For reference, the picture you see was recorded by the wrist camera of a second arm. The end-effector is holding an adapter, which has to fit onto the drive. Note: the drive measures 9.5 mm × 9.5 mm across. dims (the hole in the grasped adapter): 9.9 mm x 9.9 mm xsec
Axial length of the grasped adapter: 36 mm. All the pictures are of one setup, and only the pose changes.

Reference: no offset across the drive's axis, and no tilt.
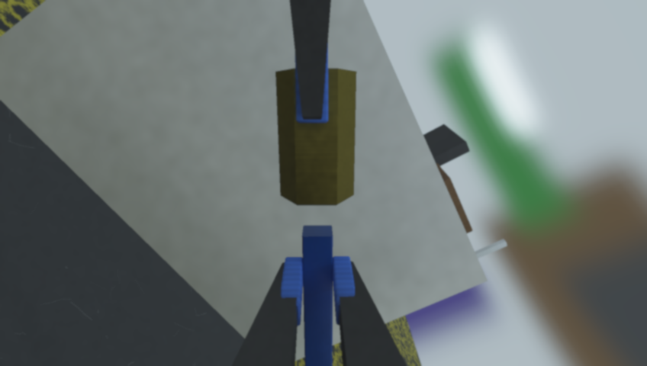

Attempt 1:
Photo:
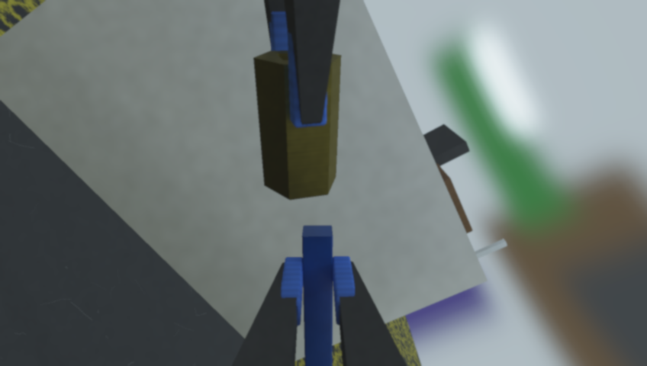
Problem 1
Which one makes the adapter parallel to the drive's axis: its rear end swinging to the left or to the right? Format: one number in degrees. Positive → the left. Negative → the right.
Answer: +1
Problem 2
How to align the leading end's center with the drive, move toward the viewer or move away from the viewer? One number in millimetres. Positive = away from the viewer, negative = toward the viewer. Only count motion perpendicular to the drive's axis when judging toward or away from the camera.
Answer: -1.3
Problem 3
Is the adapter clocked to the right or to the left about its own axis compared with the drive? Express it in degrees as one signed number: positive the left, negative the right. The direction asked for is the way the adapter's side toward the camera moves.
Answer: -16
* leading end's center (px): (301, 181)
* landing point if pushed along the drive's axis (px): (302, 229)
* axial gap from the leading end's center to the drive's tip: 15.8 mm

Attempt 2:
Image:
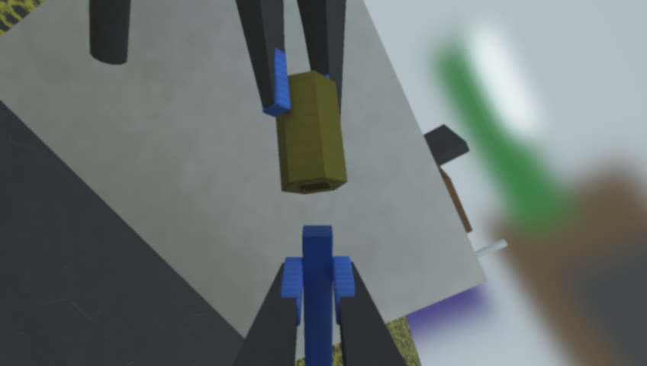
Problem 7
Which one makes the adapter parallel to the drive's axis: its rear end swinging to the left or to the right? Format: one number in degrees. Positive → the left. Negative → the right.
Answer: -5
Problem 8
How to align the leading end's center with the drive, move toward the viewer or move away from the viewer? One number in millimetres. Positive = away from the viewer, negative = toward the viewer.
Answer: -8.9
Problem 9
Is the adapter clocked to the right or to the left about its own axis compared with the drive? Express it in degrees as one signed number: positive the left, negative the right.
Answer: +9
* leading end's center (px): (314, 187)
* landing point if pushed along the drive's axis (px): (314, 220)
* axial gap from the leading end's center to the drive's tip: 12.0 mm

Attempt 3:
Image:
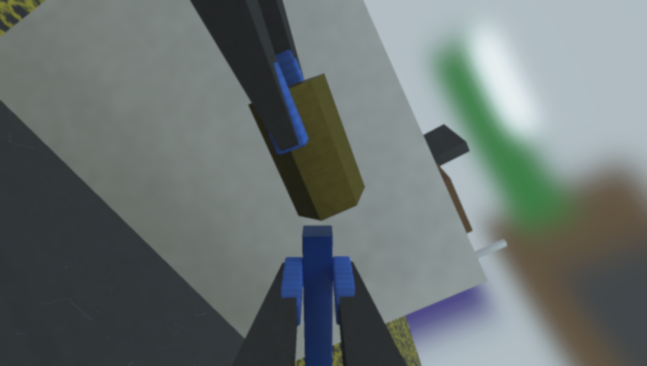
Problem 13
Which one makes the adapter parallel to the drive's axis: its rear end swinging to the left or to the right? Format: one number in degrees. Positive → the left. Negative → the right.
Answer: -21
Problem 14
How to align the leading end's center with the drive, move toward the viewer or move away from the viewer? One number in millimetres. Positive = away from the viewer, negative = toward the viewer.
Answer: -0.5
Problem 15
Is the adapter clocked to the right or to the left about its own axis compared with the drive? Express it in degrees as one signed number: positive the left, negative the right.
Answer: -9
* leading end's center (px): (332, 202)
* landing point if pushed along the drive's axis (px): (332, 230)
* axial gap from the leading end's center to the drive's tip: 9.3 mm

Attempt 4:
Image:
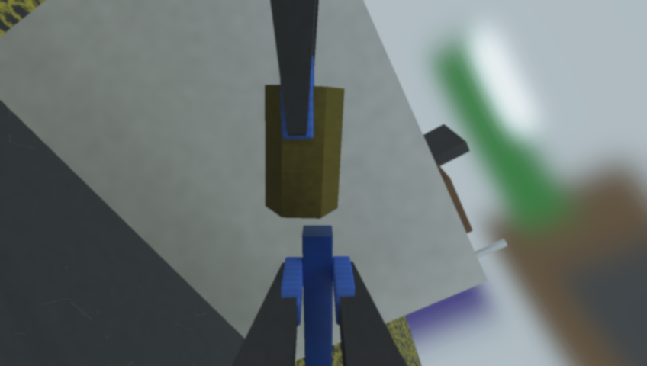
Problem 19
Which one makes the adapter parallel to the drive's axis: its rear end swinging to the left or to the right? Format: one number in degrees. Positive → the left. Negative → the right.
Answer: +3
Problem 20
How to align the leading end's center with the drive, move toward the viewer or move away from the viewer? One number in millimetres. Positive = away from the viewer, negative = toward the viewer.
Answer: -0.9
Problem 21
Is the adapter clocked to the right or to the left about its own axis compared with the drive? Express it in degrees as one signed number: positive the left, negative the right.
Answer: -2
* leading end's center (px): (301, 207)
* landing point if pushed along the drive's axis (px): (302, 229)
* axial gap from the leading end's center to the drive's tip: 7.4 mm

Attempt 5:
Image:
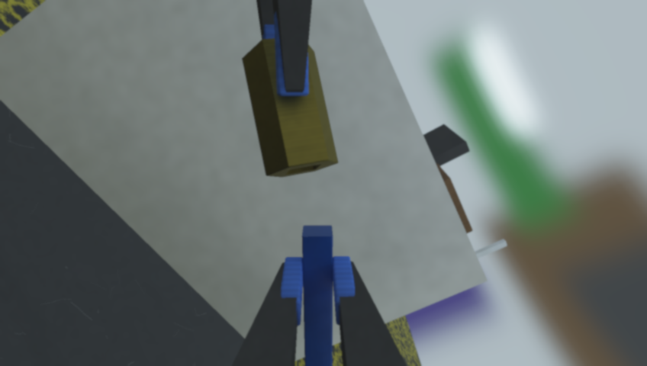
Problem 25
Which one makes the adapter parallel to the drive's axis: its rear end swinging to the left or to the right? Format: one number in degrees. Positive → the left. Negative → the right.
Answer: -11
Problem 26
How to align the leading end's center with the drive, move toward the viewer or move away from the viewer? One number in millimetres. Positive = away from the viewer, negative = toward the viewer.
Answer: -0.3
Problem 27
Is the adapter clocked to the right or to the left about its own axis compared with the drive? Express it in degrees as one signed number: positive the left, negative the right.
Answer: -15
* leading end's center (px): (303, 169)
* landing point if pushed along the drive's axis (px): (304, 230)
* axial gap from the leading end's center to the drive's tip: 19.8 mm

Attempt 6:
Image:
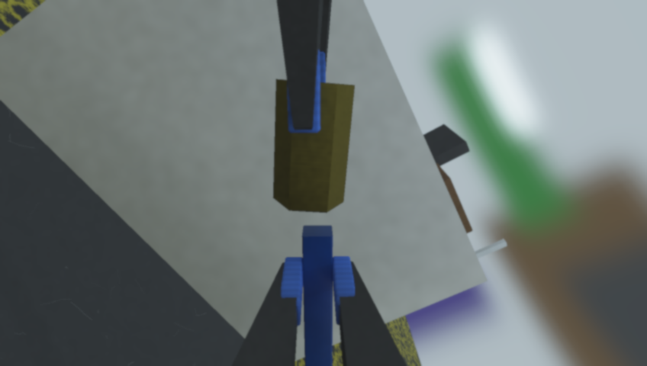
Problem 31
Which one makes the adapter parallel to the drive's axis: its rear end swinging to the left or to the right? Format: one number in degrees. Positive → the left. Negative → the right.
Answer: +4
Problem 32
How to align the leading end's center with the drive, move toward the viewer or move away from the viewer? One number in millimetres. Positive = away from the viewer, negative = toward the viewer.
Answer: -3.6
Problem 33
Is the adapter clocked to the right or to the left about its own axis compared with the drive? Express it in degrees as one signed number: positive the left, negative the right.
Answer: -1
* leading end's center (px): (308, 200)
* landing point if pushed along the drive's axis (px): (308, 226)
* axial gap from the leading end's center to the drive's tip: 8.9 mm

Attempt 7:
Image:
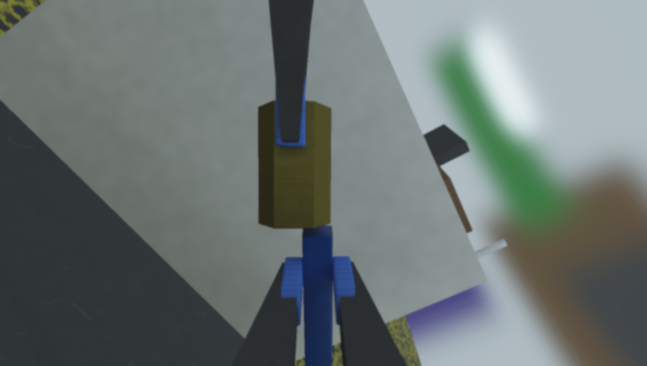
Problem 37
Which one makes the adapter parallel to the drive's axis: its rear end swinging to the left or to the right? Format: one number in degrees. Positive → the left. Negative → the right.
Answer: +1
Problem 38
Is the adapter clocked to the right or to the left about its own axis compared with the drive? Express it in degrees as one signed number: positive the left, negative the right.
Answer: -3
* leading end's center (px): (294, 224)
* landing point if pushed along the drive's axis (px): (294, 231)
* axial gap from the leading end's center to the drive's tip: 2.4 mm
